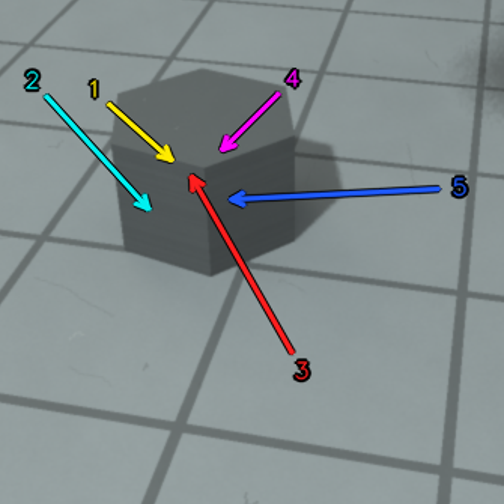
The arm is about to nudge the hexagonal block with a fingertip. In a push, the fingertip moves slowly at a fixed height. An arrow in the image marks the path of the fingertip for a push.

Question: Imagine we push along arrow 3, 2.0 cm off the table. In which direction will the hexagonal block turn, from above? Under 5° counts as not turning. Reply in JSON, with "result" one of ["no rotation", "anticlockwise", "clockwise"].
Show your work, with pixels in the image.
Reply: The push goes from [291, 352] to [191, 177].
In the image, it goes mostly up.
The center of mass is at [206, 167]. Projected to the push's height, it's at [204, 137].
The push's line passes left of the center of mass.
Pushing up, left of the center of mass, turns it clockwise.
Answer: {"result": "clockwise"}
